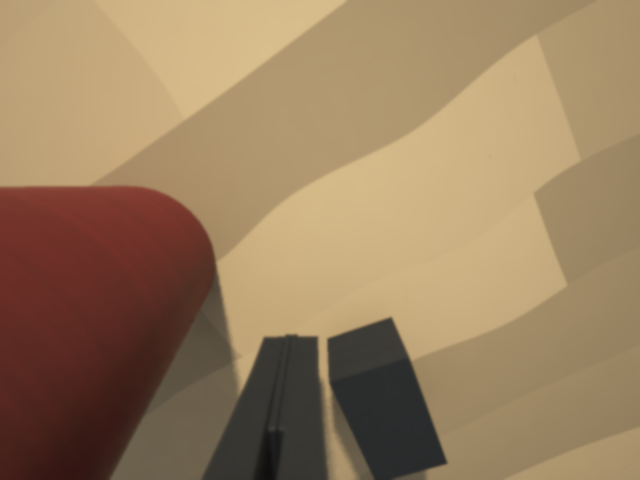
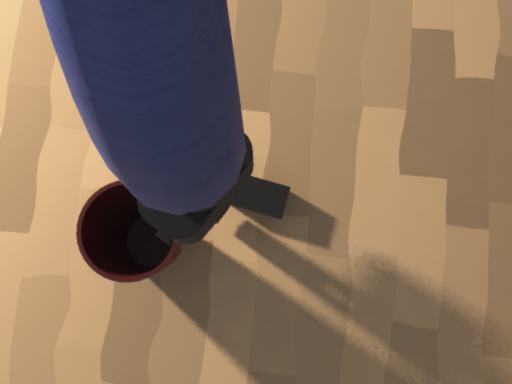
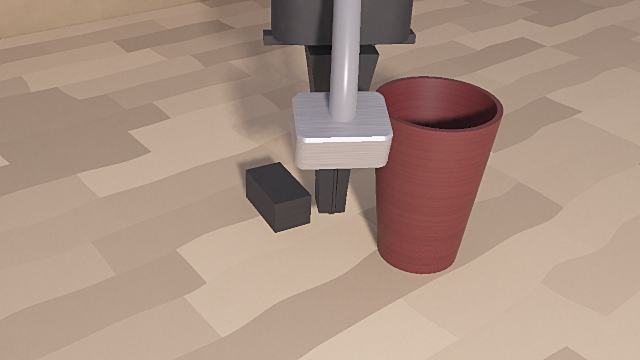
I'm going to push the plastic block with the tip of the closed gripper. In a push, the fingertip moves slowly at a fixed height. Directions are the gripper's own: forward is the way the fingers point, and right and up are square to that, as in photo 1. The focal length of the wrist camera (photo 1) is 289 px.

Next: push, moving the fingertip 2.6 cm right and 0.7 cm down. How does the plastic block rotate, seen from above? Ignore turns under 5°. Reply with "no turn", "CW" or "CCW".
CW

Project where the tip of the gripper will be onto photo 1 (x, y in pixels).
(367, 370)

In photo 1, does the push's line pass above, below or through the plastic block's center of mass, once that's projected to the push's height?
Above it
